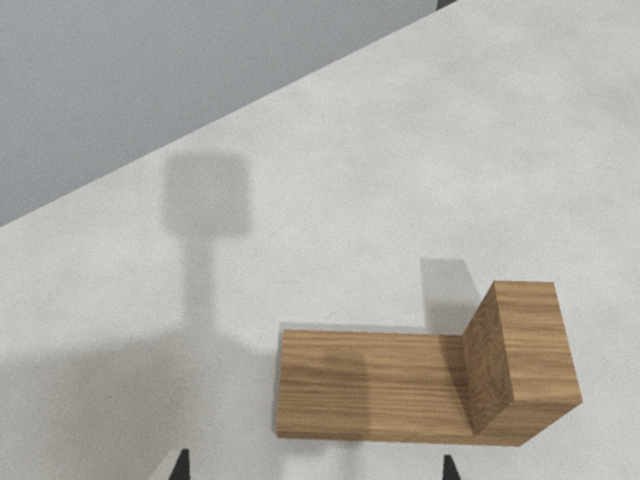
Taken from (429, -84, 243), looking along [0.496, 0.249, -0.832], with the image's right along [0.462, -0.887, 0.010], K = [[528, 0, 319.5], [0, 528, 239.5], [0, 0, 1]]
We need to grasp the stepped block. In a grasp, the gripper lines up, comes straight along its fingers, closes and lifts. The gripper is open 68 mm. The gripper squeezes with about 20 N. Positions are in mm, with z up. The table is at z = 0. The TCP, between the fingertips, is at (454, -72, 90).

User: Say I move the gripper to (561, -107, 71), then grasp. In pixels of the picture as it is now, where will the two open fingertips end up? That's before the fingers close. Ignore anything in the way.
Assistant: (437, 258) and (614, 262)

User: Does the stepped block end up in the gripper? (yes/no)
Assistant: no

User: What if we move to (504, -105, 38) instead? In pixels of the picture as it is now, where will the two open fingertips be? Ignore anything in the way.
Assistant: (364, 413) and (541, 417)

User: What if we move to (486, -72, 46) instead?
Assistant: (263, 409) and (447, 413)

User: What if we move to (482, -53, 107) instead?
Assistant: (181, 324) and (425, 329)
